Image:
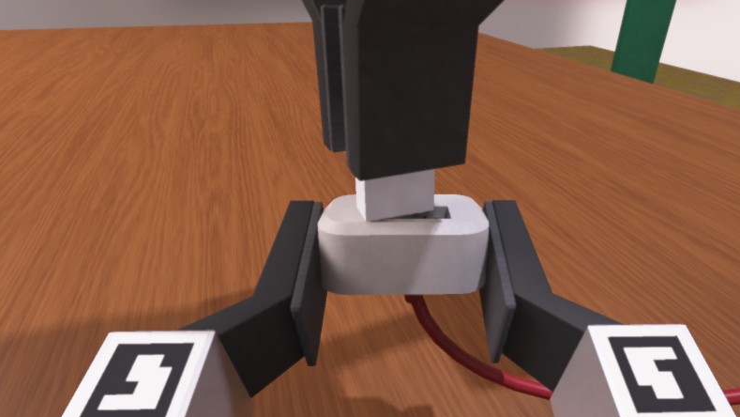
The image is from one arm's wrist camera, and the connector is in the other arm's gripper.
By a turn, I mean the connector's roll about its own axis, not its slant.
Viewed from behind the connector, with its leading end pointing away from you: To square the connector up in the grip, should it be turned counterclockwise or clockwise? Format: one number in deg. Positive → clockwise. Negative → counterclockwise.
-4.7
